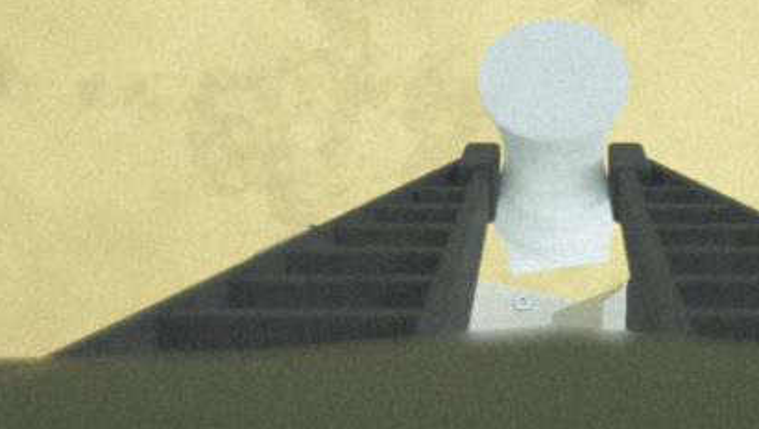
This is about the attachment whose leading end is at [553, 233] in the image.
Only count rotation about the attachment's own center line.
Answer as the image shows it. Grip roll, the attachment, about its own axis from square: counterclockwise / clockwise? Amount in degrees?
8° counterclockwise

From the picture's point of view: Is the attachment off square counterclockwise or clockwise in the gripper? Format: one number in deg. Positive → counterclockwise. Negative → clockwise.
8

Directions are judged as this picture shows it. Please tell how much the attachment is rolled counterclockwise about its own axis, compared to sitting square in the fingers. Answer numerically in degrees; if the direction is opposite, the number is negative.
8

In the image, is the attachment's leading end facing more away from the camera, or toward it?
Away

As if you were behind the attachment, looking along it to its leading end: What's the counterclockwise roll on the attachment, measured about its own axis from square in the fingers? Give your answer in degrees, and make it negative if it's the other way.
8
